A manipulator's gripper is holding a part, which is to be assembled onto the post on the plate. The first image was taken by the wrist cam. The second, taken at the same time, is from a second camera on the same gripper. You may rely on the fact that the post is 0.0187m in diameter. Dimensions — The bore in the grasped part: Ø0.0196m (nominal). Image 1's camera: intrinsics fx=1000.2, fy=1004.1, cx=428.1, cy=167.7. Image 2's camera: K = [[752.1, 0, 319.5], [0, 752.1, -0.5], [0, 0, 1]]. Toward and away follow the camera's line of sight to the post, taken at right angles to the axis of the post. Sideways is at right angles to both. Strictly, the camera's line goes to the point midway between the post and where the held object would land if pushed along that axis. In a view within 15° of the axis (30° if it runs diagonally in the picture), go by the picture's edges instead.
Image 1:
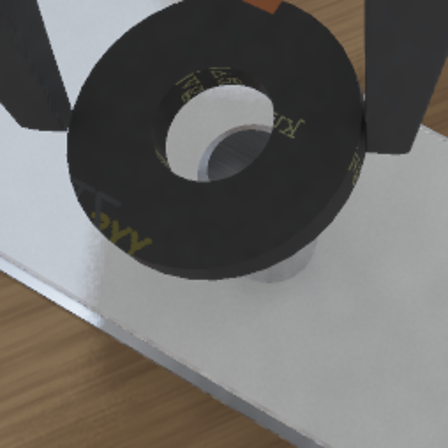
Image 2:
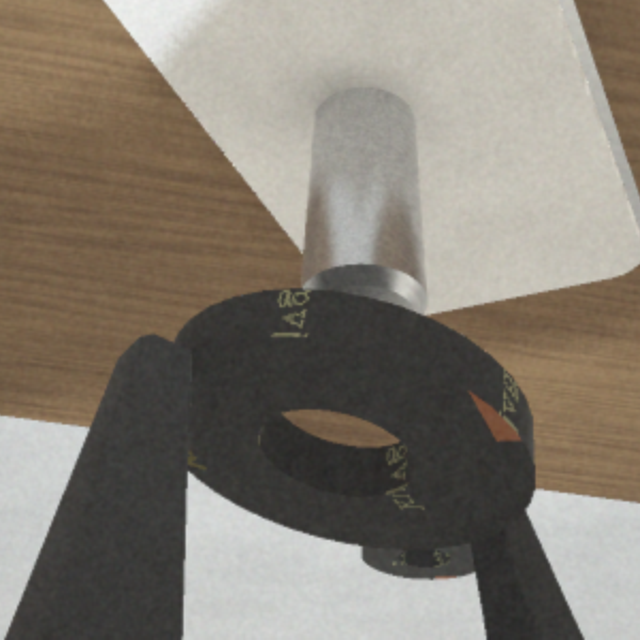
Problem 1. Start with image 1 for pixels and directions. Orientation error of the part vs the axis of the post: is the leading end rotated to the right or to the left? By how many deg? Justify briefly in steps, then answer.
Leading end at [224, 139]
10 mm back along its center line: [204, 112]
If it were straight, that would be at [215, 110]
The difference has a component of 10.2 px to the left
At about 6.68 px/mm, that's 10.2 / 6.68 = 1.5 mm
Its rear end leans asin(1.5 / 10) = 9° that way, so its leading end points to the right
So: 9° right

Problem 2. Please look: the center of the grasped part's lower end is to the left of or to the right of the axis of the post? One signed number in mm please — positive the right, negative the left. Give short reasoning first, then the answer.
Leading end at [224, 139], post at [249, 167]
Gap along the axis ≈ 13.1 mm
Pushed straight on, it lands at [235, 171]
Its miss has a component of 14.9 px to the left
Scale that way ≈ 5.84 px/mm
Offset = 14.9 / 5.84 = 2.6 mm
So: -2.6
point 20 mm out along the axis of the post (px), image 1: [234, 115]
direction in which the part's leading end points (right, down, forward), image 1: [0.11, 0.38, 0.92]
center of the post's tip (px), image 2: [363, 314]
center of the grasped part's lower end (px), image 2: [344, 405]
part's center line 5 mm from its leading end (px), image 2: [337, 445]
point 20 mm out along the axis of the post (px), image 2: [362, 467]
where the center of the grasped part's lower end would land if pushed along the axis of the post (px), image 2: [346, 310]
